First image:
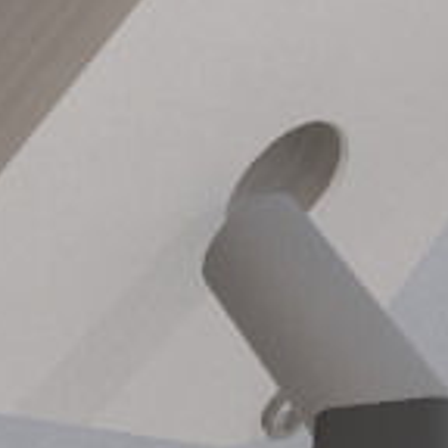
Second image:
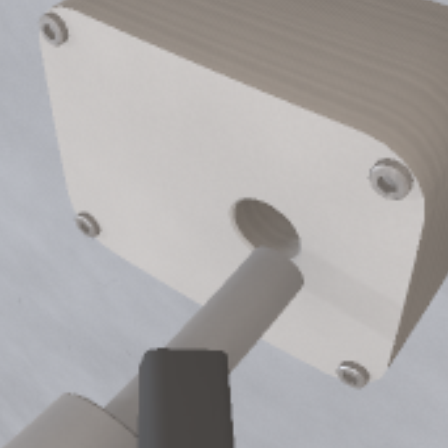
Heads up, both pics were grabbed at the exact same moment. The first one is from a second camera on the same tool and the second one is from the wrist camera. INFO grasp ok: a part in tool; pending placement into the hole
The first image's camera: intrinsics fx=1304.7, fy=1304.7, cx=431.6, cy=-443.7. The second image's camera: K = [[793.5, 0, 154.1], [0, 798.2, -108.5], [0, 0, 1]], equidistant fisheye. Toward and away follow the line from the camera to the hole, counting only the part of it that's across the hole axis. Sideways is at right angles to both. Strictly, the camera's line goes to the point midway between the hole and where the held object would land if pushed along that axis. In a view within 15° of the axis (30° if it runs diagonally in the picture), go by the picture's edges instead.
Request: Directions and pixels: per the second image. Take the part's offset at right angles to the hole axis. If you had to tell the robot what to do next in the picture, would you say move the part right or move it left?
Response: I'd say move it left.
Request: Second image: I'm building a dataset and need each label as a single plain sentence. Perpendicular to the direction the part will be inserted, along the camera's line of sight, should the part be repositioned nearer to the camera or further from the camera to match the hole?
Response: It should be repositioned nearer to the camera.
